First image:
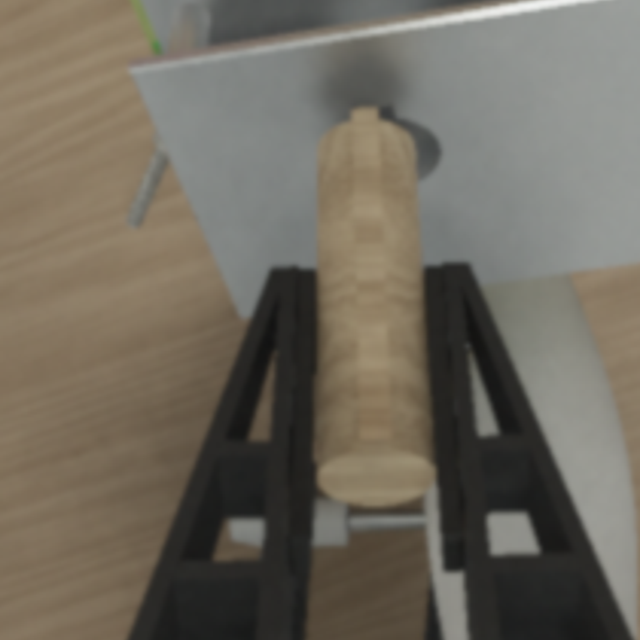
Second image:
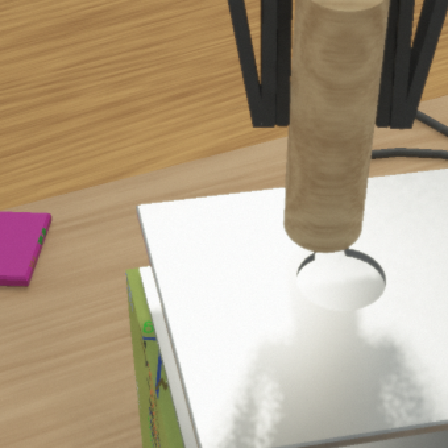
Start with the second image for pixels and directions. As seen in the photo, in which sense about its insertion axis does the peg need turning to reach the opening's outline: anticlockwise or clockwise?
anticlockwise

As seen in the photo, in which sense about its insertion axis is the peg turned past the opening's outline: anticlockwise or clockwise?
clockwise

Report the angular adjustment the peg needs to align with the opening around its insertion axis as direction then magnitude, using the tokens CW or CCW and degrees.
CCW 11

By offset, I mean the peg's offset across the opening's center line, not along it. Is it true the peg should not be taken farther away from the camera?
Yes

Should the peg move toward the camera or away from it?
toward

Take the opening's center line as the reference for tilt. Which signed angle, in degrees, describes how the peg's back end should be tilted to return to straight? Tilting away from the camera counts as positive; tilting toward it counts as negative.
+2°

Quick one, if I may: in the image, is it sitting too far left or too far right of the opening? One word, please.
left

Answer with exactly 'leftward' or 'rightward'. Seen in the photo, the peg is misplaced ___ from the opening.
leftward
